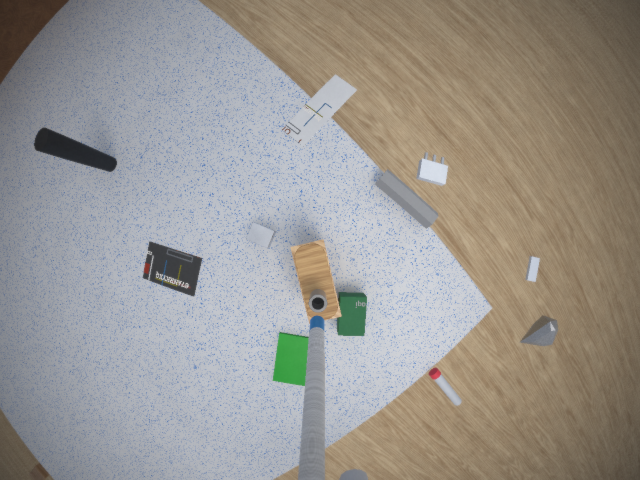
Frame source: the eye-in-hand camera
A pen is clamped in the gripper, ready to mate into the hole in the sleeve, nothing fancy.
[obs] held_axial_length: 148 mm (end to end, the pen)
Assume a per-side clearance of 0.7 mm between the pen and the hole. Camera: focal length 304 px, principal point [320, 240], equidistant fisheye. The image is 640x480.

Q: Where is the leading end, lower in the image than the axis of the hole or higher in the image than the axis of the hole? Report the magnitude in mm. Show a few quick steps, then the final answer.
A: Leading end at [317, 321], hole at [317, 303]
Gap along the axis ≈ 68.1 mm
Pushed straight in, it lands at [318, 300]
Its miss has a component of 3.3 px up in the image
Scale that way ≈ 1.13 px/mm
Offset = 3.3 / 1.13 = 2.9 mm
Answer: higher, 2.9 mm
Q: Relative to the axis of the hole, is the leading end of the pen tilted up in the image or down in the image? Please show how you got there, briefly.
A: Leading end at [317, 321]
50 mm back along its center line: [315, 371]
If it were straight, that would be at [316, 348]
The difference has a component of 25.0 px down in the image
At about 1.85 px/mm, that's 25.0 / 1.85 = 13.5 mm
Its rear end leans asin(13.5 / 50) = 16° that way, so its leading end points up in the image
Answer: up
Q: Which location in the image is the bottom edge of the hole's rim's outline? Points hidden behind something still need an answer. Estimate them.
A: [317, 309]
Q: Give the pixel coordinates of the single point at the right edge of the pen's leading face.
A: [323, 321]
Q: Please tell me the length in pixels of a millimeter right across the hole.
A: 1.2
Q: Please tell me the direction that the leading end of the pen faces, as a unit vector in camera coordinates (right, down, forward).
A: [0.01, -0.27, 0.96]
